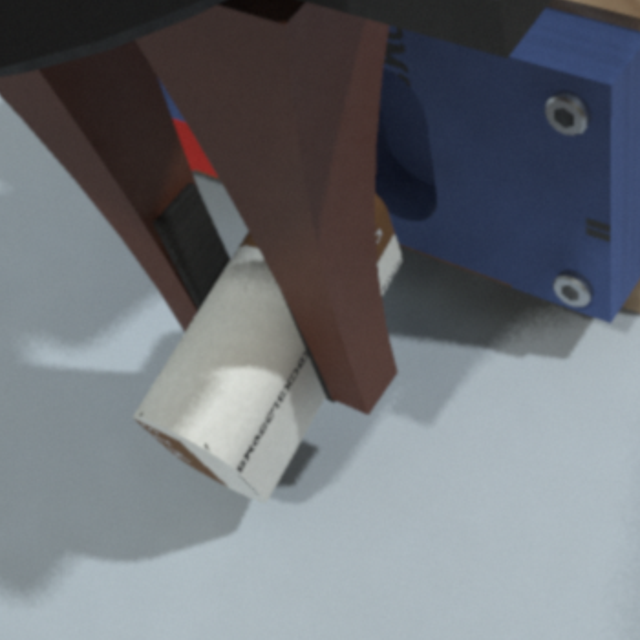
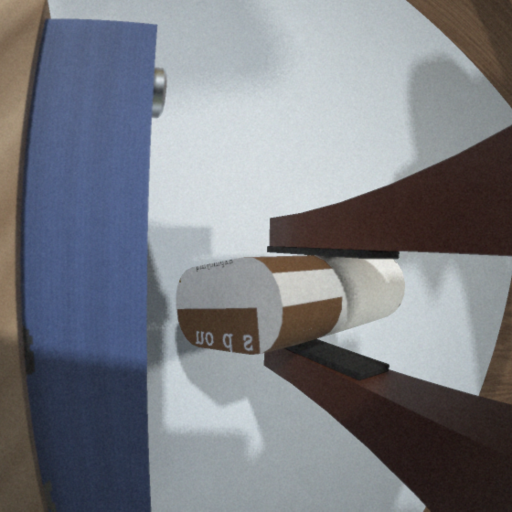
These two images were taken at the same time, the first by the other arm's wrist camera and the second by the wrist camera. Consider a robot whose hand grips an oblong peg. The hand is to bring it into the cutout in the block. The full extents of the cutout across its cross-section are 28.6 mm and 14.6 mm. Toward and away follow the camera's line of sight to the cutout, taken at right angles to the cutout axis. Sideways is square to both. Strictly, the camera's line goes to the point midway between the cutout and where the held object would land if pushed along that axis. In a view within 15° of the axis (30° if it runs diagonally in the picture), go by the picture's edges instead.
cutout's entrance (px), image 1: (388, 145)
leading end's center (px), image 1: (348, 214)
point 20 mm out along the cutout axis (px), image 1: (306, 233)
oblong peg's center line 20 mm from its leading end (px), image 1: (274, 340)
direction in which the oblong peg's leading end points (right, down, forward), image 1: [0.44, -0.83, 0.35]
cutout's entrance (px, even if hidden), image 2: (129, 327)
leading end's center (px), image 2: (218, 307)
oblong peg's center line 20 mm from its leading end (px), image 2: (301, 295)
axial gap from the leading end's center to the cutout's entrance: 14.2 mm
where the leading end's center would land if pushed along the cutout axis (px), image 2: (128, 308)
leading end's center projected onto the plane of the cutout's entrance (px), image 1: (405, 152)
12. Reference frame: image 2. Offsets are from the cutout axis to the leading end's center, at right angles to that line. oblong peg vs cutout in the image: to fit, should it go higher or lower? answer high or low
low
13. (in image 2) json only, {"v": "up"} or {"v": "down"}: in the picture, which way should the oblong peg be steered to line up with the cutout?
{"v": "down"}
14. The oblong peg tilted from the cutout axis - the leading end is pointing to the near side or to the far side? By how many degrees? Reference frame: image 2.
17° to the near side
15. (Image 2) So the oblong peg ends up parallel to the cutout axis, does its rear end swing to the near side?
yes
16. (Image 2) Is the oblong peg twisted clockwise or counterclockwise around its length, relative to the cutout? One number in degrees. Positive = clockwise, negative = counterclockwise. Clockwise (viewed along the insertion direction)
+10
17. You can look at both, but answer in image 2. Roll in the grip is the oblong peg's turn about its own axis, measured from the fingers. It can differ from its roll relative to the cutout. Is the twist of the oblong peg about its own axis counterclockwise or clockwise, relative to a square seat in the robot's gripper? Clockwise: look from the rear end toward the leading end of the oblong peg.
clockwise
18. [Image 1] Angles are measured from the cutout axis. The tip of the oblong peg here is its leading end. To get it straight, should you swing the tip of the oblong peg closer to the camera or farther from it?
farther
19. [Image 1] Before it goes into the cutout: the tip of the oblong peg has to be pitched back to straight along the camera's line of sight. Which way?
Away from the lens
